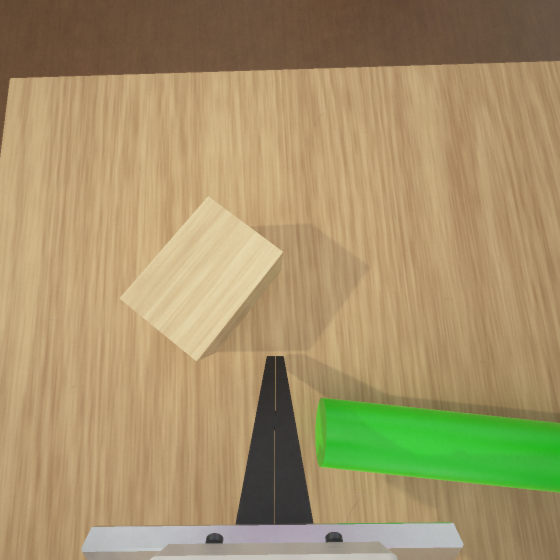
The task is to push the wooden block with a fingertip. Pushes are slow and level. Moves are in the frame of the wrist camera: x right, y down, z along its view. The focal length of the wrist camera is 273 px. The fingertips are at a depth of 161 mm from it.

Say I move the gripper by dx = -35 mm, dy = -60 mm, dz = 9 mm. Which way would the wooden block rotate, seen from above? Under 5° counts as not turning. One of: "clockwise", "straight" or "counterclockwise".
counterclockwise

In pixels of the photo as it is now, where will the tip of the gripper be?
(219, 259)

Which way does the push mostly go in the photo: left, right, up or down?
up

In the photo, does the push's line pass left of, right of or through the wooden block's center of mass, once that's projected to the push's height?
Right of it

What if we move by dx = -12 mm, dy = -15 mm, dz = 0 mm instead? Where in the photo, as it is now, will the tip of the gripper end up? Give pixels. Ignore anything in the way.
(255, 334)

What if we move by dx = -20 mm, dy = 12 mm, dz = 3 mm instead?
(242, 379)

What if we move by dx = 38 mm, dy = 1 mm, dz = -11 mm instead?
(343, 368)

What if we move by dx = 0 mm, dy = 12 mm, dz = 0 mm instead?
(275, 381)

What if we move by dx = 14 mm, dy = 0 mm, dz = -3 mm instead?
(299, 361)
